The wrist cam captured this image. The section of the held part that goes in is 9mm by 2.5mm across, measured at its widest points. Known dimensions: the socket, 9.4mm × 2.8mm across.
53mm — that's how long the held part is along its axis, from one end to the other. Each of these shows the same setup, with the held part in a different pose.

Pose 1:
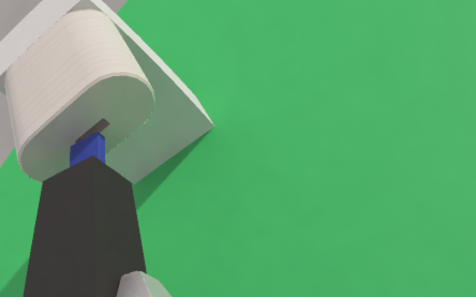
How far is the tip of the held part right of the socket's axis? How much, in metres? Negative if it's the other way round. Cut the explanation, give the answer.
-0.002
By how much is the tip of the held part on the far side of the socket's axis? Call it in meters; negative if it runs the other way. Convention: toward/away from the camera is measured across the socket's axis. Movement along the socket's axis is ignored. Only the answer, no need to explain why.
0.001
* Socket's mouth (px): (92, 132)

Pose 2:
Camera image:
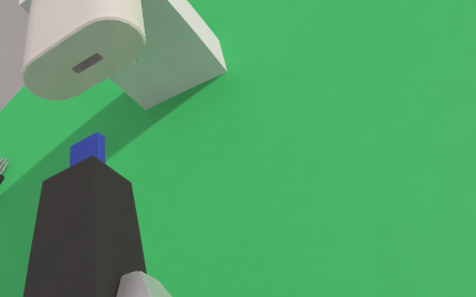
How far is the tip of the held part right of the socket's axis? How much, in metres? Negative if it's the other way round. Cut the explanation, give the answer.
0.000
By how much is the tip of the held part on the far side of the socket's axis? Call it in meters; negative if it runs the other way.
0.000
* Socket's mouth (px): (87, 63)

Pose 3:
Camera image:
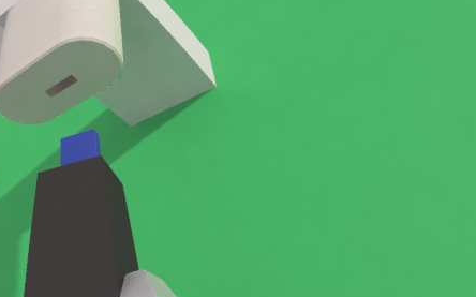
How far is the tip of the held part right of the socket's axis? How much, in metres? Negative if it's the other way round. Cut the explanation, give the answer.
0.005
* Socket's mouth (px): (61, 86)

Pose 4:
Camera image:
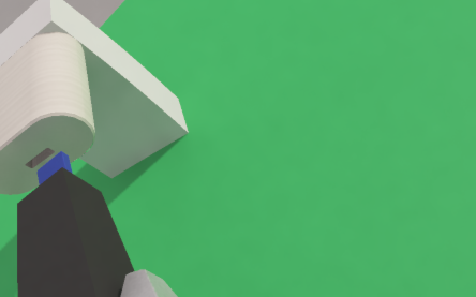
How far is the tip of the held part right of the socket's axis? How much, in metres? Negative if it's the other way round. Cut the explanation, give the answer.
0.003
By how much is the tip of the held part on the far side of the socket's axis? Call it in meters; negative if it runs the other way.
-0.007
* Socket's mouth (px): (39, 158)

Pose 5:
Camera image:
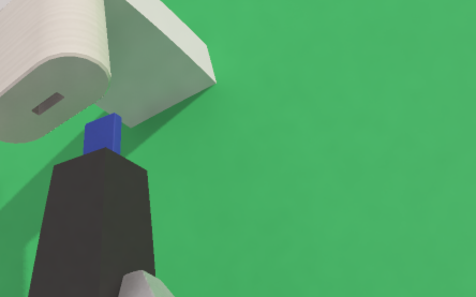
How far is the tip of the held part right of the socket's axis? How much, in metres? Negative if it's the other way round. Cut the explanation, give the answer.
0.013
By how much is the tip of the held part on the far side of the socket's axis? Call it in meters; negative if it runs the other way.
-0.005
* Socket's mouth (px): (47, 104)

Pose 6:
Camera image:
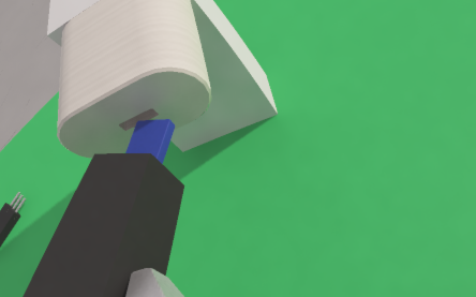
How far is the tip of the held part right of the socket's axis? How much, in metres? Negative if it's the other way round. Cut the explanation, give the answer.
0.004
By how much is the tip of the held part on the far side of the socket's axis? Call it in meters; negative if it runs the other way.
-0.002
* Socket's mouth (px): (138, 119)

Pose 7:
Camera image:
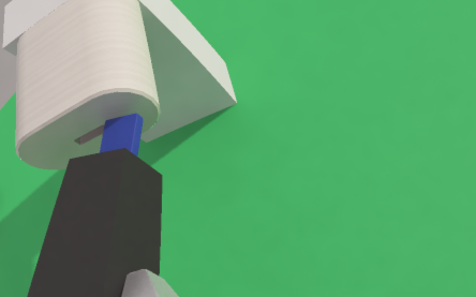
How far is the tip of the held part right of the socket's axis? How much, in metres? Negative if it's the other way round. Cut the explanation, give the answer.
0.008
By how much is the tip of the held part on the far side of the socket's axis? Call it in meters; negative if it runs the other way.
-0.007
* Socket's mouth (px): (91, 134)

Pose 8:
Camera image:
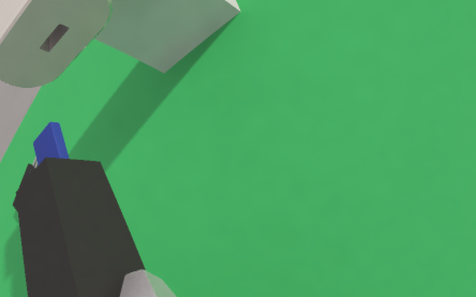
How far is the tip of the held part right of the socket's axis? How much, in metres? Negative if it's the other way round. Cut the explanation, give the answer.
-0.003
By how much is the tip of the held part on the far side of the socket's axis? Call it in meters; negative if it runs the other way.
0.010
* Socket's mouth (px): (54, 38)
